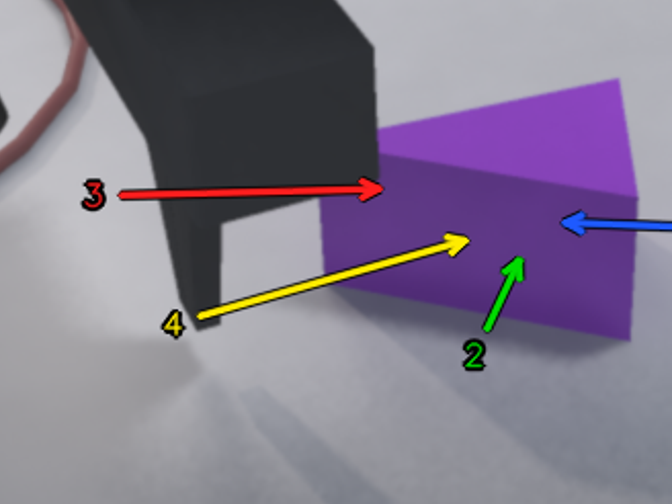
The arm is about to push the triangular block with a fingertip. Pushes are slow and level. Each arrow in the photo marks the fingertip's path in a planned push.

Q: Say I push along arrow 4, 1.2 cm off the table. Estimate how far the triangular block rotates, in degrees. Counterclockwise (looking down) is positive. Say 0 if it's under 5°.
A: -22
